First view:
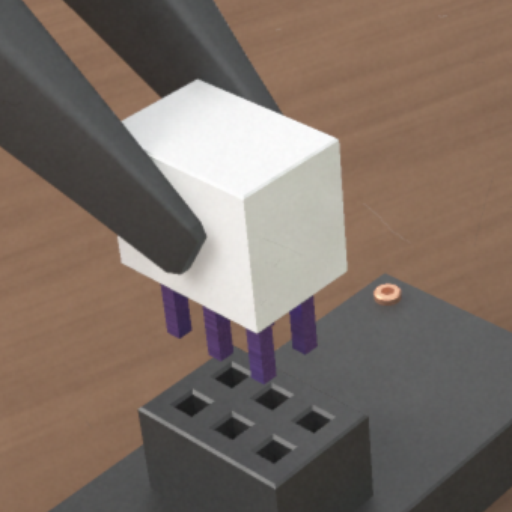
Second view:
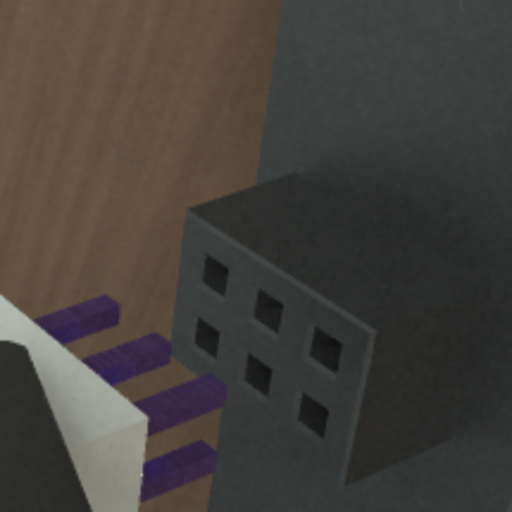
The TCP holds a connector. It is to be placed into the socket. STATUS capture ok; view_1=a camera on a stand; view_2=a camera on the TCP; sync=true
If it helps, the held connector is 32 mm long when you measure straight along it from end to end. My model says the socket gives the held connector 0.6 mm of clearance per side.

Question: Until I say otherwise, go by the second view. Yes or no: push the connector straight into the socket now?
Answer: Yes. It's lined up and straight, so guide it straight in.
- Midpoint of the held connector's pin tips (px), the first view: (241, 339)
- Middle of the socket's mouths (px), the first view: (252, 410)
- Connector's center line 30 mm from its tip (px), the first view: (220, 151)
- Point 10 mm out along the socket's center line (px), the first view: (245, 355)
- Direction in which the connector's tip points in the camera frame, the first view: [0.02, 0.80, 0.60]
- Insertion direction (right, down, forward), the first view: [0.02, 0.80, 0.60]
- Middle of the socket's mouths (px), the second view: (259, 345)
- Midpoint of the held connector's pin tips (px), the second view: (159, 380)
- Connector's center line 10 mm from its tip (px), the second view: (76, 412)
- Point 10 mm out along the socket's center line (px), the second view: (182, 374)
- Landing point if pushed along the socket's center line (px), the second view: (259, 341)
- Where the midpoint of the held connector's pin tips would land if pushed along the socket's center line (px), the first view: (250, 412)
